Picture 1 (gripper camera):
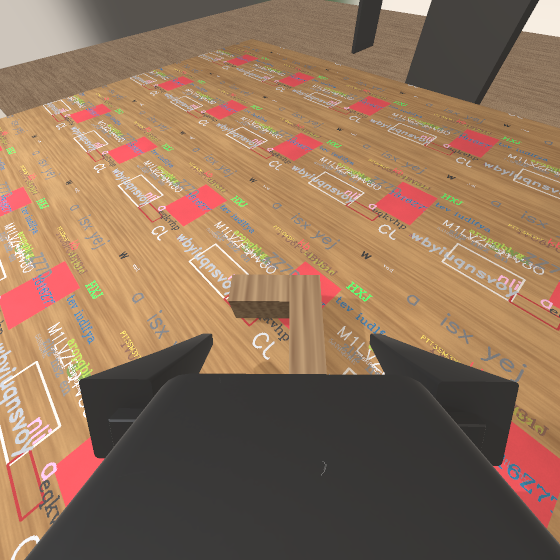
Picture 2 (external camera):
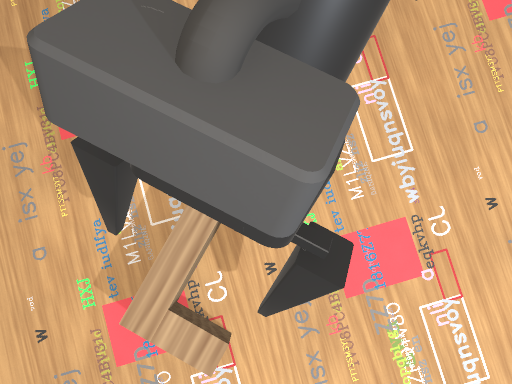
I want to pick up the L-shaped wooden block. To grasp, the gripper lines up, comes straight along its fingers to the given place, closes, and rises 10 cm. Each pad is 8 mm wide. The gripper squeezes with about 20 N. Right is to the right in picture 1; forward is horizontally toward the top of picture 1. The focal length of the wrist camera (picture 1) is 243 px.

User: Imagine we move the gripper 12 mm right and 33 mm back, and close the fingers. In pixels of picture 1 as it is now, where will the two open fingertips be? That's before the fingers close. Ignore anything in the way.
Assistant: [225, 399] and [405, 400]

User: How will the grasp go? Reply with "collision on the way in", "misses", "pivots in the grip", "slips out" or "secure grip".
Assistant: secure grip
